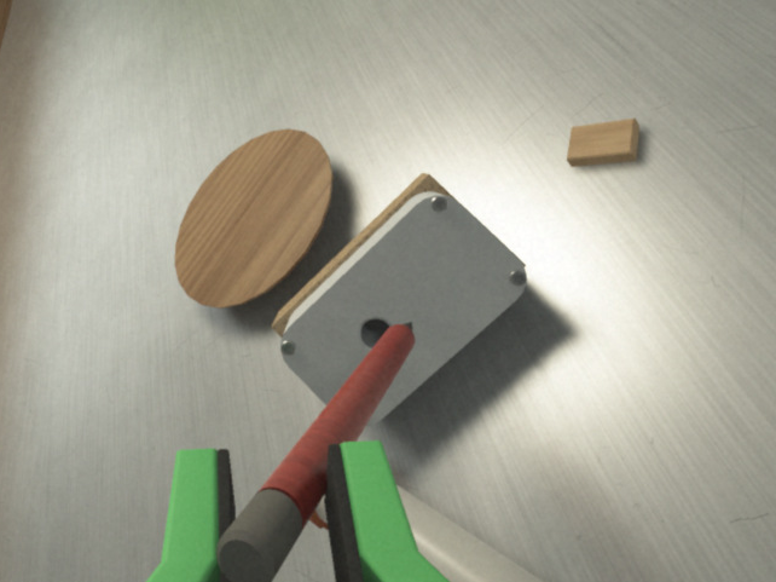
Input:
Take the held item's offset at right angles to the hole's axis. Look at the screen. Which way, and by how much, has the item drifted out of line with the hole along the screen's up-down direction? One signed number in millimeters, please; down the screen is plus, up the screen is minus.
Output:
-7 mm

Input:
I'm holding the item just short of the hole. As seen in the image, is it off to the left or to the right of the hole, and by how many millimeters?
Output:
To the right, 11 mm

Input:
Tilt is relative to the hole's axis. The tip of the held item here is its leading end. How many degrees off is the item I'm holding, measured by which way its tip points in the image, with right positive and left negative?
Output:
14°
